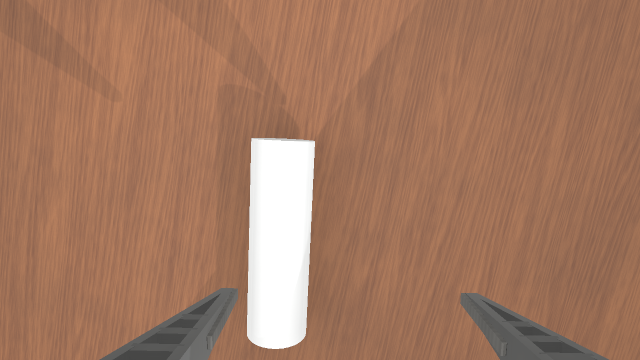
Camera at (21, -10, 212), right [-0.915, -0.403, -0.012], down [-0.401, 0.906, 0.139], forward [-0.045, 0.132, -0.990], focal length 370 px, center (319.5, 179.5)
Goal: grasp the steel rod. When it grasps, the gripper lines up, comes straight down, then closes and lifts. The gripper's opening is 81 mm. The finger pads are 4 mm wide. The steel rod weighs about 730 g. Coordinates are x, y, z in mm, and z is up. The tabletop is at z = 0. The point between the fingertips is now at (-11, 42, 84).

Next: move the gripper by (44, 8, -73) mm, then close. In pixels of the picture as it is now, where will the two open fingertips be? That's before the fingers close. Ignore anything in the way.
(190, 216) and (335, 219)

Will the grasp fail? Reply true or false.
false

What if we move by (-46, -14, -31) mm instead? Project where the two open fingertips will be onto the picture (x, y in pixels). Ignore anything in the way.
(360, 275) and (541, 279)

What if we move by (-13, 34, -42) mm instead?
(256, 325) and (421, 329)

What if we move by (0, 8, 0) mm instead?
(230, 311) and (450, 316)

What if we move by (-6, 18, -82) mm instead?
(268, 261) and (404, 264)
